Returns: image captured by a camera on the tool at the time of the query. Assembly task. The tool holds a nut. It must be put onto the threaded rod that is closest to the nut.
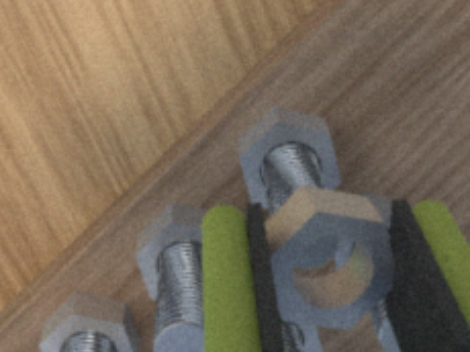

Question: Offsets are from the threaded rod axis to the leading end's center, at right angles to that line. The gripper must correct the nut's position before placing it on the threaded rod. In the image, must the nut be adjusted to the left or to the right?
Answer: To the left
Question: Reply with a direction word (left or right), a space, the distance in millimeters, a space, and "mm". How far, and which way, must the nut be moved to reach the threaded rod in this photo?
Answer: left 1.3 mm
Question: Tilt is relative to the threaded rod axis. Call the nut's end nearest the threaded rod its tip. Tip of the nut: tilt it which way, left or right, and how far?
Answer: 6° to the right
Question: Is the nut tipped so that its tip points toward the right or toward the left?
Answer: Its tip points toward the left.
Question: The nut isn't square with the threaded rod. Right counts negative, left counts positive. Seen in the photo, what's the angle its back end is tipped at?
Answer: -6°
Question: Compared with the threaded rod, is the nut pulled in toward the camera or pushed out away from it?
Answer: Pulled in
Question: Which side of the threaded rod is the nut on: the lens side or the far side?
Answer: the lens side
